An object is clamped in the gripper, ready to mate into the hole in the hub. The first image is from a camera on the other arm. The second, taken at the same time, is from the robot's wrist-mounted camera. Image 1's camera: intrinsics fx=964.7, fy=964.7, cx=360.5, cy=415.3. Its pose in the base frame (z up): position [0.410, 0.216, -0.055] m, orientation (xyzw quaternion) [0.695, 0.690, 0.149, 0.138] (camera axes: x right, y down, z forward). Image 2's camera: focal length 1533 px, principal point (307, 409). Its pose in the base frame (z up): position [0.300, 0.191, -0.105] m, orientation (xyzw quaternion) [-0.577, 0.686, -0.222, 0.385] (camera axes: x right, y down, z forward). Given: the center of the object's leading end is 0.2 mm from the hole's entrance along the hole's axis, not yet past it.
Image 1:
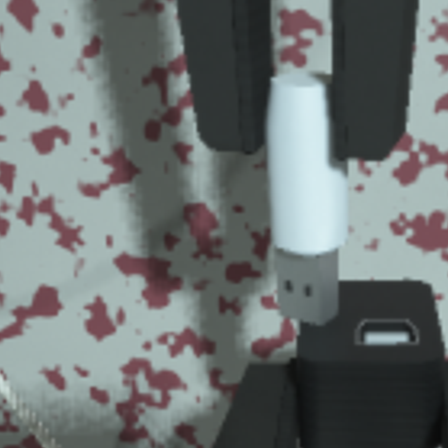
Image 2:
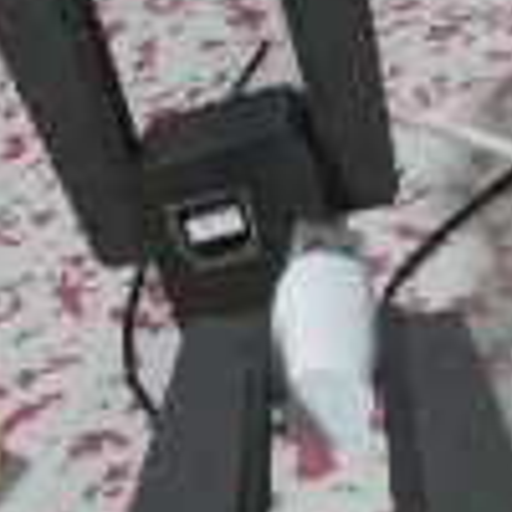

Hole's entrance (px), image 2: (215, 230)
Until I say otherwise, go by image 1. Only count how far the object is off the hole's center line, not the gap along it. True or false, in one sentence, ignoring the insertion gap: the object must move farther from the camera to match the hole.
False, it must not move farther from the camera.
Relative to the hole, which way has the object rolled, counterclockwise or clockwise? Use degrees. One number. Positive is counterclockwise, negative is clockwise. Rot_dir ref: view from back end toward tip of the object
-31.5
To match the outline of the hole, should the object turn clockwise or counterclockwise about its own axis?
Counterclockwise
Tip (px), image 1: (312, 313)
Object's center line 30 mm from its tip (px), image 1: (306, 123)
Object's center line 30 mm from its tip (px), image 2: (327, 378)
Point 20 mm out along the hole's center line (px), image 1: (388, 205)
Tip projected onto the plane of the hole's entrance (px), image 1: (312, 314)
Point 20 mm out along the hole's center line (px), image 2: (206, 307)
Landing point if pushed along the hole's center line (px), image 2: (323, 253)
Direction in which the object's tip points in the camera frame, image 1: [0.00, 0.86, 0.51]
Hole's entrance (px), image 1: (386, 331)
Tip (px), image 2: (323, 253)
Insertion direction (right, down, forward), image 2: [0.00, -0.52, 0.86]
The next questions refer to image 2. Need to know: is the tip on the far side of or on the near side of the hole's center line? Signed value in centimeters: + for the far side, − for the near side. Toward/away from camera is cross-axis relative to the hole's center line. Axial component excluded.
+0.23
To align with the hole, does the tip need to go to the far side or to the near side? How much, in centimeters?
Near side, 0.23 cm
